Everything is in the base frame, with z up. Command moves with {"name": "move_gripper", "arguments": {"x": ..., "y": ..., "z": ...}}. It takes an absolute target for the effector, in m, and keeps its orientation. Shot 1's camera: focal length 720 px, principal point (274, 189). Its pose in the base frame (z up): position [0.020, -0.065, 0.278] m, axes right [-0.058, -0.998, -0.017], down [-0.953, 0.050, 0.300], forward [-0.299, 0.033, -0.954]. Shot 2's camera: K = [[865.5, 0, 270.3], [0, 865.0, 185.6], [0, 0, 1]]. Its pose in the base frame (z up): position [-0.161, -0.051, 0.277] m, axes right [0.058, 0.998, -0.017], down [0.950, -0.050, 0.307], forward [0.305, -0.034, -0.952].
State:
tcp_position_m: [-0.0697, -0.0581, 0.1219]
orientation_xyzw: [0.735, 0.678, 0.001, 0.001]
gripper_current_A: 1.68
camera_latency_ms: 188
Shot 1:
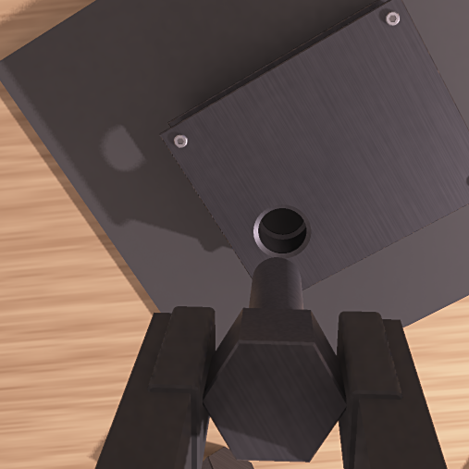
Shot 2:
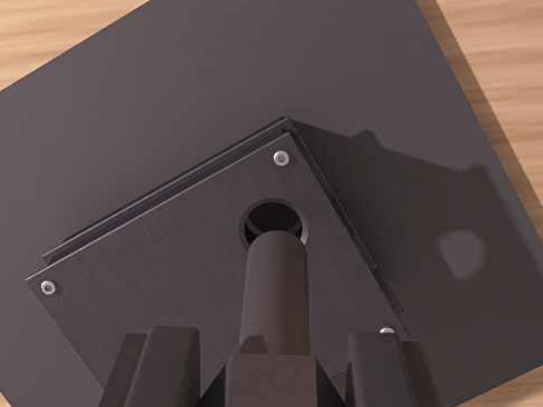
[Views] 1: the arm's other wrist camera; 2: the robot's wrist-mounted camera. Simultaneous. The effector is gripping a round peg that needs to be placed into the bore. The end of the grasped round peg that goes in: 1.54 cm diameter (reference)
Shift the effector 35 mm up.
{"name": "move_gripper", "arguments": {"x": -0.0697, "y": -0.0581, "z": 0.1569}}
